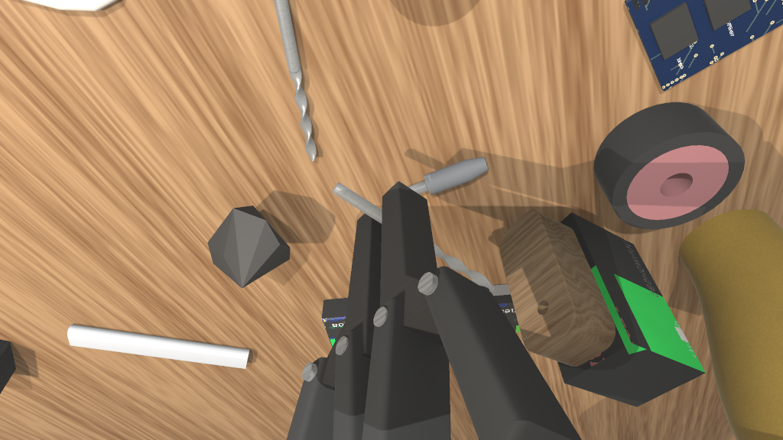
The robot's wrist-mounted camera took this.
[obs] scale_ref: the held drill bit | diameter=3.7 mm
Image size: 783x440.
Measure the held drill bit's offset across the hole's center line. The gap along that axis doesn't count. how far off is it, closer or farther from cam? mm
farther, 1.7 mm
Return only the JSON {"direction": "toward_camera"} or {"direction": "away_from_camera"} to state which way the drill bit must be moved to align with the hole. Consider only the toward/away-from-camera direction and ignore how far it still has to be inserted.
{"direction": "toward_camera"}
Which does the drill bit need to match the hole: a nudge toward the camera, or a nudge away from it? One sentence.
It needs a nudge toward the camera.
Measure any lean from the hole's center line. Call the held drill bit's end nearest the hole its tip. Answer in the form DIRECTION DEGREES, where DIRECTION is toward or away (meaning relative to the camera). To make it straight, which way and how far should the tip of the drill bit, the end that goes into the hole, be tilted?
away 10
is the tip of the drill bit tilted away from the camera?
no
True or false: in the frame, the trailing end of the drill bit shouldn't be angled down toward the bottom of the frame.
False
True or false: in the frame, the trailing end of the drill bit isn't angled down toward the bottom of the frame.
True
